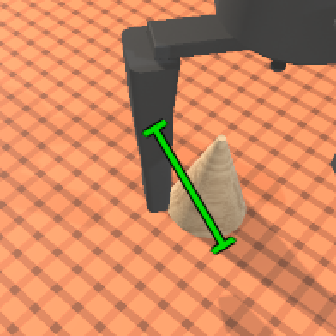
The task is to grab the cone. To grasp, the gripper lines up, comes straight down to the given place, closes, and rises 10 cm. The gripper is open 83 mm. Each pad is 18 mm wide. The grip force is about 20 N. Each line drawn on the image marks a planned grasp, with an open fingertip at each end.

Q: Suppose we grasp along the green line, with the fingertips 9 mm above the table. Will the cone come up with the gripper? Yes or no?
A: Yes
